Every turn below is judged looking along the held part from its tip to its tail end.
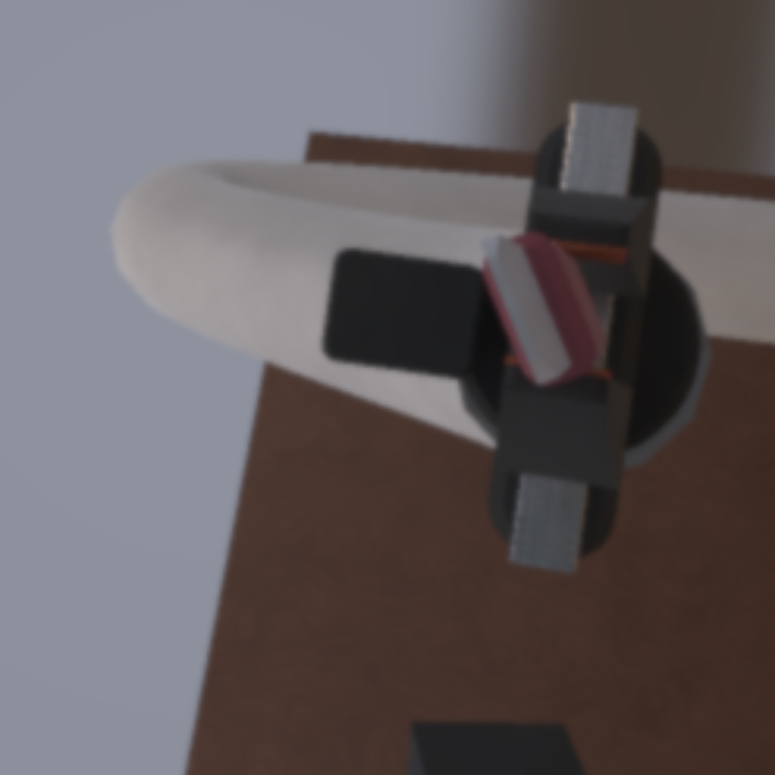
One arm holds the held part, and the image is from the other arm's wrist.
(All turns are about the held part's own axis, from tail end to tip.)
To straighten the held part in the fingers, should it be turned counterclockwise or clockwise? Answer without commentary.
clockwise
